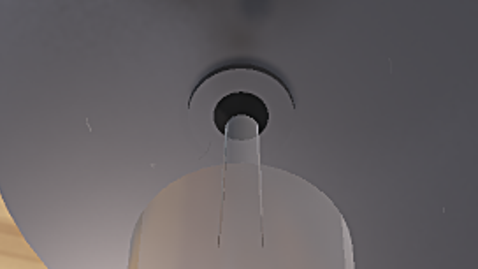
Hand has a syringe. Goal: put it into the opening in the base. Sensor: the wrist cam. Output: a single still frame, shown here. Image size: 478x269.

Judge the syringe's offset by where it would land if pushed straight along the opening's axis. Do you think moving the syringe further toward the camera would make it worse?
Yes

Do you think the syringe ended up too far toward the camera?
Yes

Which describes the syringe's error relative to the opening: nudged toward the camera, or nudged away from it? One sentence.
It's nudged toward the camera.
